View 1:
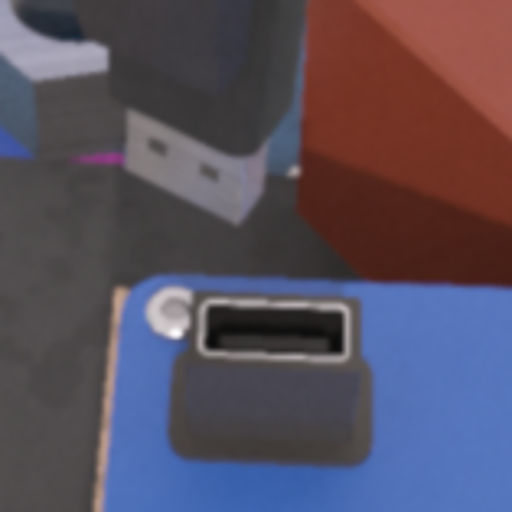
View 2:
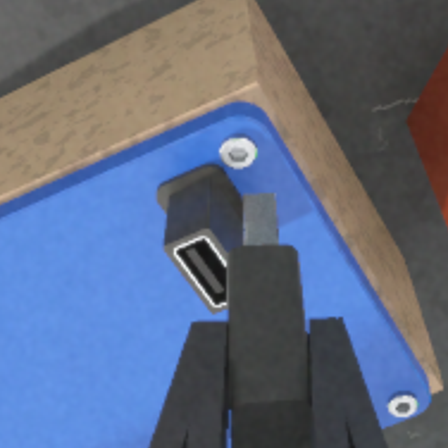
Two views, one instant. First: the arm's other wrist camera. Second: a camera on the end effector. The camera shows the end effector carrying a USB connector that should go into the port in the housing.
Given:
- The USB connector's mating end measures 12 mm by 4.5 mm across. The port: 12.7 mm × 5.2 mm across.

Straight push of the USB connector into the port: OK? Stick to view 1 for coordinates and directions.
Not yet. Tilt the USB connector's rear end 3.3° left, pivoting on its tip. Twist it 27.2° counterclockwise, as seen from its rear end. Shift the USB connector 7 mm right and 13 mm to the near side. Then slide it straight in.
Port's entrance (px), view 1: (274, 330)
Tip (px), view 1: (193, 181)
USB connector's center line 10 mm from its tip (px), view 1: (198, 111)
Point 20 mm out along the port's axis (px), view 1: (281, 196)
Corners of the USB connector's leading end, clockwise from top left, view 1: (149, 137), (262, 193), (238, 227), (124, 170)
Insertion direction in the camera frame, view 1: [0.01, 0.59, 0.81]
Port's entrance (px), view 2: (210, 272)
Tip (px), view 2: (259, 225)
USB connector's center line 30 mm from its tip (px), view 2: (268, 388)
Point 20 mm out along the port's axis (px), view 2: (205, 367)
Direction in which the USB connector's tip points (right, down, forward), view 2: [-0.15, -0.58, 0.80]
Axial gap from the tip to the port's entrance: 5 mm
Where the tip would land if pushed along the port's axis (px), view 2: (259, 204)
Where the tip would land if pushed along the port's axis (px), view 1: (194, 214)
